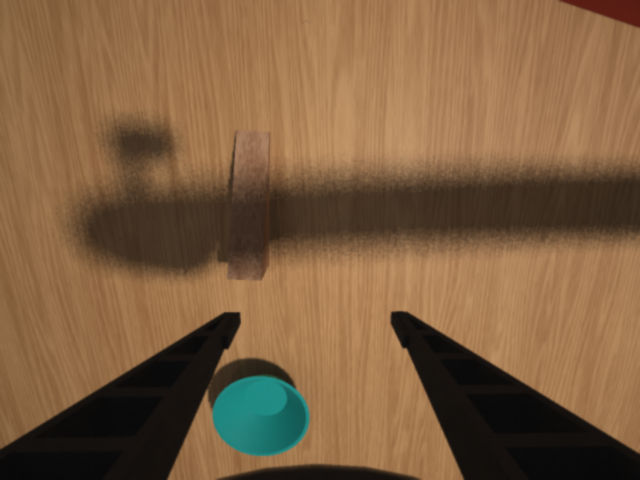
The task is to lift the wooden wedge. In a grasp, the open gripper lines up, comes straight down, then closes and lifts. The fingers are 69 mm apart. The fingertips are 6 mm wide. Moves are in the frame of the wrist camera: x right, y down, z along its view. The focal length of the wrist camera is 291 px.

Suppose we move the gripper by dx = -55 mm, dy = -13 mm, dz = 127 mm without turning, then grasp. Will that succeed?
Yes.

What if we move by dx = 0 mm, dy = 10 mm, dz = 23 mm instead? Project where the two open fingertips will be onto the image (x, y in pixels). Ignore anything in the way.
[252, 325] and [380, 325]

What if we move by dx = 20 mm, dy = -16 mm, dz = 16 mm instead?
[288, 278] and [421, 278]

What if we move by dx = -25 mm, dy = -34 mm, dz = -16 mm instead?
[168, 243] and [338, 243]

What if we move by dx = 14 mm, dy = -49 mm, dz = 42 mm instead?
[283, 217] and [397, 217]

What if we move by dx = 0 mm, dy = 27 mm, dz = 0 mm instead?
[240, 376] and [390, 375]

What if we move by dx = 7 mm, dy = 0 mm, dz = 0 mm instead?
[255, 317] and [404, 317]

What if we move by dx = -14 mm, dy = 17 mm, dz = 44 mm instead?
[238, 326] and [350, 325]

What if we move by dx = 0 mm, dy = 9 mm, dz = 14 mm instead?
[248, 326] and [383, 326]
